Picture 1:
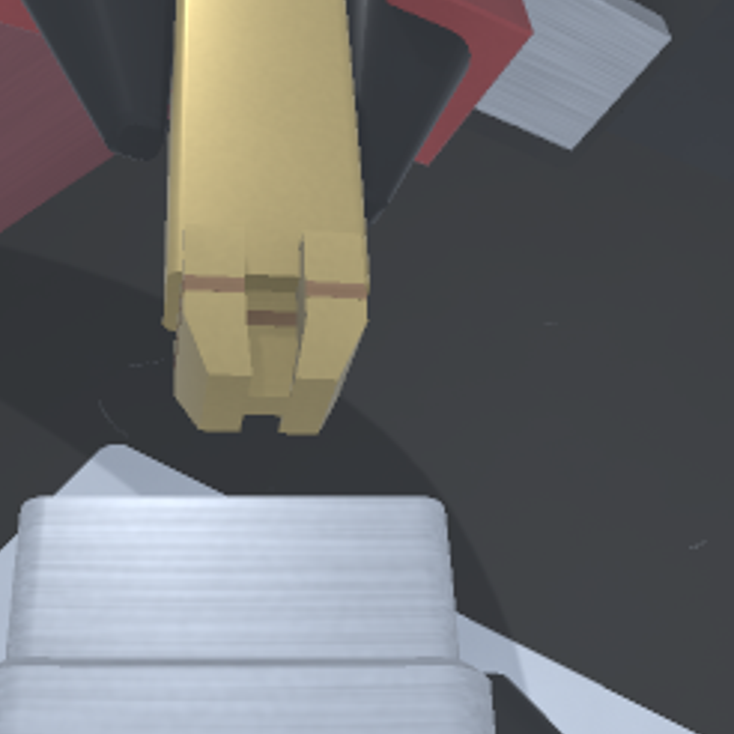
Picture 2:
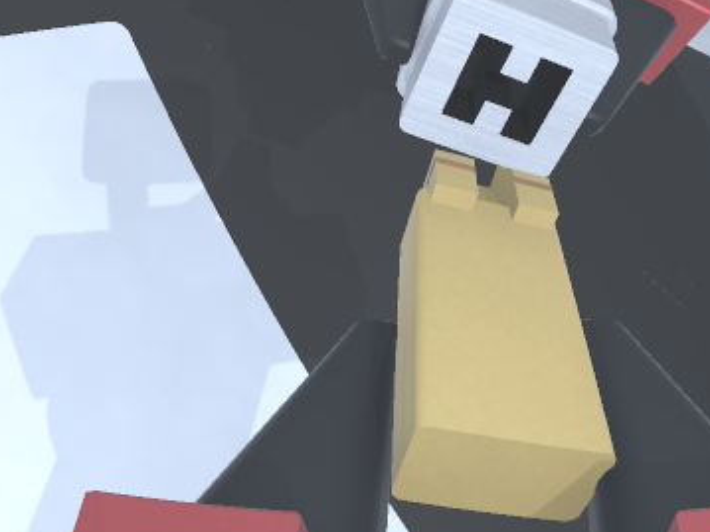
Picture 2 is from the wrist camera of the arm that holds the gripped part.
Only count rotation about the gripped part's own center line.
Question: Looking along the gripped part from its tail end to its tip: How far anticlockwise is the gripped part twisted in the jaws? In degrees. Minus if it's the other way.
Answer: -18

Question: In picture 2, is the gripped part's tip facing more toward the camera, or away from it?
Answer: Away

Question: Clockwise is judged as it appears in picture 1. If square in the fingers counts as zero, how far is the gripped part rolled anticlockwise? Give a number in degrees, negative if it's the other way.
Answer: +18

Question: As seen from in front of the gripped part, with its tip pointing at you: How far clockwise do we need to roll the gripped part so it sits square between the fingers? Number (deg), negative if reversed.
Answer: +18

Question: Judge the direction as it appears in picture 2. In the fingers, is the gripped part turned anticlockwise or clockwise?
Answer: Clockwise
